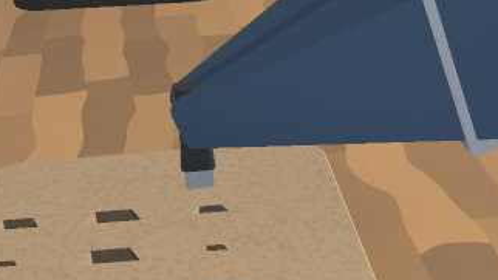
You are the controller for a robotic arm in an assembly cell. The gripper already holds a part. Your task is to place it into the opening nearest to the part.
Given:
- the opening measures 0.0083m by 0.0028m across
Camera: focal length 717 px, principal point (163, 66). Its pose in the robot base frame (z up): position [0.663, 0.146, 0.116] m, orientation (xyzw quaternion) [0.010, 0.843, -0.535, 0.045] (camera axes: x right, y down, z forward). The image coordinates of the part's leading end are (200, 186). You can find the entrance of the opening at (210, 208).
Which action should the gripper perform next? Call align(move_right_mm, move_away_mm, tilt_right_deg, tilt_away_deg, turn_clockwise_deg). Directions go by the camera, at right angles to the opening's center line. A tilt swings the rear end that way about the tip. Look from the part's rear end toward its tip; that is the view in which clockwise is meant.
align(2.1, 0.1, 1, -2, 1)

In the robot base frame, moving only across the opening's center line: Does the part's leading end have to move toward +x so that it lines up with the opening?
No

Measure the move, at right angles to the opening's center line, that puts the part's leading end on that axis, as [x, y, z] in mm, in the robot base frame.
[-2.1, -0.1, 0.0]

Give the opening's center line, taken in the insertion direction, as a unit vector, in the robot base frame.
[0.00, 0.00, -1.00]

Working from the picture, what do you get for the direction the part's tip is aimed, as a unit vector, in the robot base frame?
[-0.01, 0.04, -1.00]
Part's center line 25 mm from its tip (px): (191, 93)
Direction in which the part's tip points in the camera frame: [0.10, 0.92, 0.39]
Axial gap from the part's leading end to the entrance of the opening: 7 mm
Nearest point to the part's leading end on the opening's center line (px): (208, 185)
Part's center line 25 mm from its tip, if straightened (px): (192, 95)
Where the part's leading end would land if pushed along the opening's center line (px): (201, 209)
